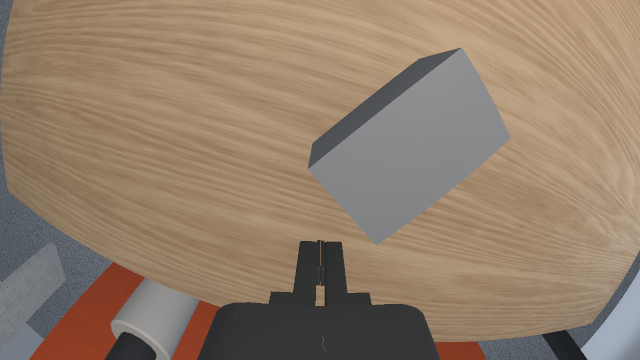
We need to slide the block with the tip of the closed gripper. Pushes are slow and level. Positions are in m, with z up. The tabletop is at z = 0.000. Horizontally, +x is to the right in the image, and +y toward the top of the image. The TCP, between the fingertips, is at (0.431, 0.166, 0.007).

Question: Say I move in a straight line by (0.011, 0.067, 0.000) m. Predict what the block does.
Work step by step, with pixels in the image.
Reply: The push goes from (320, 248) to (340, 154).
In the image, it goes mostly up.
The center of mass is at (403, 139). Projected to the push's height, it's at (393, 132).
The push's line passes left of the center of mass.
Pushing up, left of the center of mass, turns it clockwise.
Answer: It slides, and turns clockwise by about 10° (seen from above).

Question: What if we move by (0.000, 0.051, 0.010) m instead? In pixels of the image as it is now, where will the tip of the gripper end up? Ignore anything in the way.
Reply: (320, 184)

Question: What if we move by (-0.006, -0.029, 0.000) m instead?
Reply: (312, 279)

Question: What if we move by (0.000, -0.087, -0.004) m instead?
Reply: (320, 322)

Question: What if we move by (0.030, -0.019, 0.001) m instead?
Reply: (361, 270)
